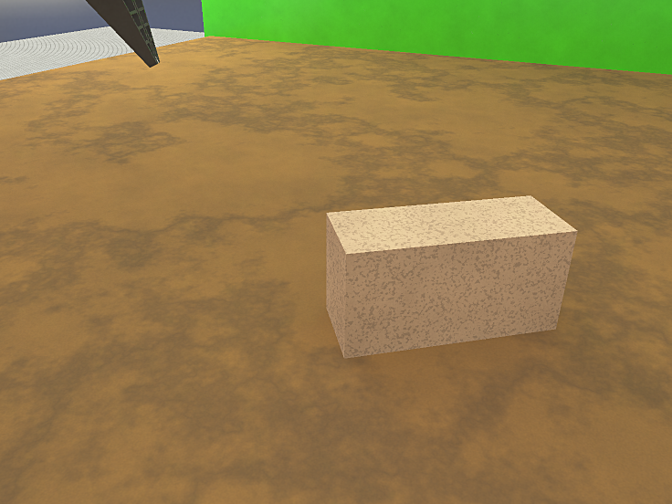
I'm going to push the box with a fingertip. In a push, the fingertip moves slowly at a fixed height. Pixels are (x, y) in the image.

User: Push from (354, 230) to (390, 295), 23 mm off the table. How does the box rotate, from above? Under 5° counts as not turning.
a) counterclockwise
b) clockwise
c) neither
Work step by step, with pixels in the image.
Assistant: In the image, it goes mostly down.
The center of mass is at (443, 272).
The push's line passes left of the center of mass.
Pushing down, left of the center of mass, turns it counterclockwise.
Answer: a
